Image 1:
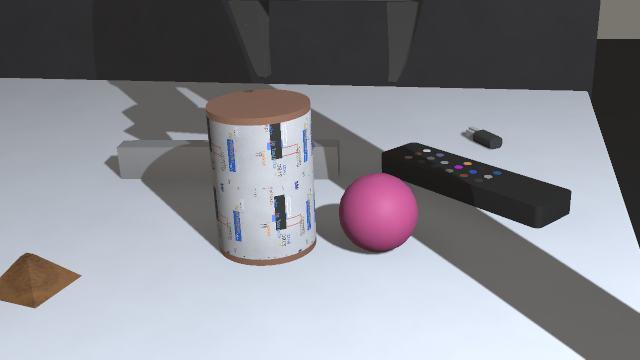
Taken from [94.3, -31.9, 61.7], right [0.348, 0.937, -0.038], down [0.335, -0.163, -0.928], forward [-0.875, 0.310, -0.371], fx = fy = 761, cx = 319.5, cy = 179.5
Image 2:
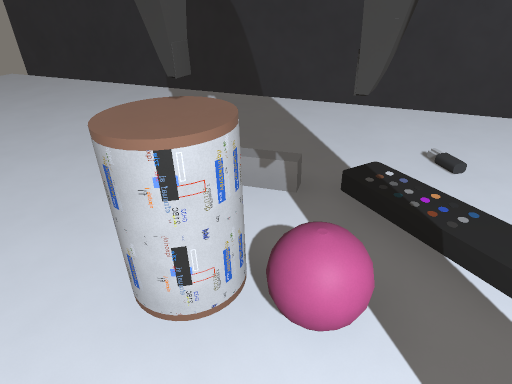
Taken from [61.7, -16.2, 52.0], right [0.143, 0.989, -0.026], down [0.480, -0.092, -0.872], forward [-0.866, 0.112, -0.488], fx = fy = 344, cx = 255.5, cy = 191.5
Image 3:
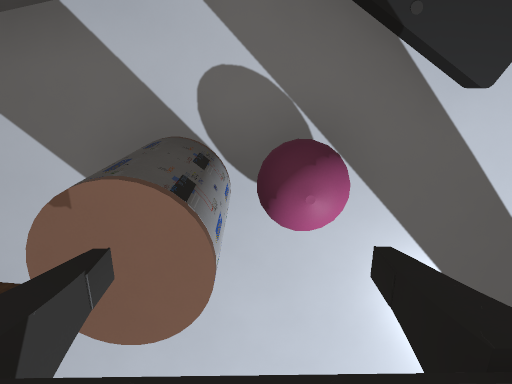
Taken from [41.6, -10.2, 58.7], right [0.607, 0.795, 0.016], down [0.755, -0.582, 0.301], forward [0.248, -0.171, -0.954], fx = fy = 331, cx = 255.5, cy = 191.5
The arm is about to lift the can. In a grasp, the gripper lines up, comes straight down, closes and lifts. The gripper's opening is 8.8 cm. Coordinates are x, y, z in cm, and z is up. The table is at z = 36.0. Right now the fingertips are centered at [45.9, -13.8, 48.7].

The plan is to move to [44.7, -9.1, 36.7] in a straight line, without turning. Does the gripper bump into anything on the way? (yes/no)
yes
